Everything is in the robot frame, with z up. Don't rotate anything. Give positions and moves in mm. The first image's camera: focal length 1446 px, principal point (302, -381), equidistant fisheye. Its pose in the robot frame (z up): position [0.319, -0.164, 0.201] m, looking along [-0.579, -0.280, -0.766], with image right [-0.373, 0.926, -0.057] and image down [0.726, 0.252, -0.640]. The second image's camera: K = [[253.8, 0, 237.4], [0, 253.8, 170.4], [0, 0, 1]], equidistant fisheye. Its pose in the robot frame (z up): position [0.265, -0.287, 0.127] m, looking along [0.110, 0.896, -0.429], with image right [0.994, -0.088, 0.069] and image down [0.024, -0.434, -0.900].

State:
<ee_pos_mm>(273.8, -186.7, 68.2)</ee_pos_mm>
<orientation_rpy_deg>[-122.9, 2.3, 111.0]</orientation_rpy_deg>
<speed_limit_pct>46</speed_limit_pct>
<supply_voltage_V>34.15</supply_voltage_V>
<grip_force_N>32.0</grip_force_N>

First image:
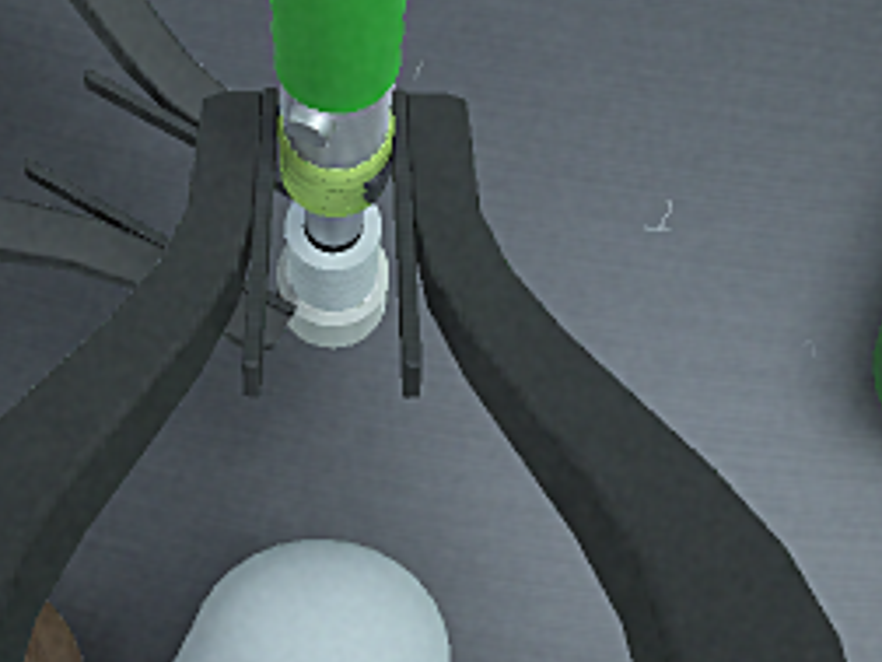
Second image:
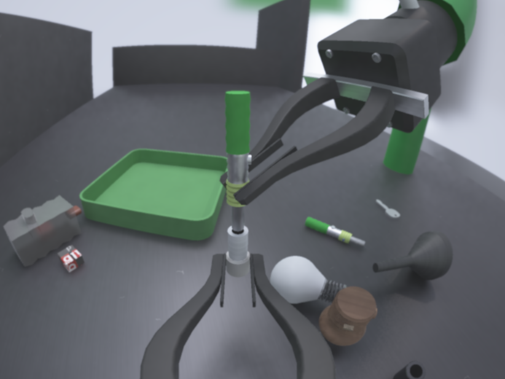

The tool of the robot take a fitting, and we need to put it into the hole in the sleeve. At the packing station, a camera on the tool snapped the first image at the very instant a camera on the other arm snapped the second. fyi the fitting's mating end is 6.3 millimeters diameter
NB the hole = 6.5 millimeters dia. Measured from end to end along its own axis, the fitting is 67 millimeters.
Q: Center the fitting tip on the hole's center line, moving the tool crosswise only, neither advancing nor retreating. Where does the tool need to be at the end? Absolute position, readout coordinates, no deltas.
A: (273.8, -186.8, 68.2)

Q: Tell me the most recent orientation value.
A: [-122.9, 2.3, 111.0]

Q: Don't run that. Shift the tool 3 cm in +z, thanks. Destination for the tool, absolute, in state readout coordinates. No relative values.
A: (273.8, -186.7, 98.2)
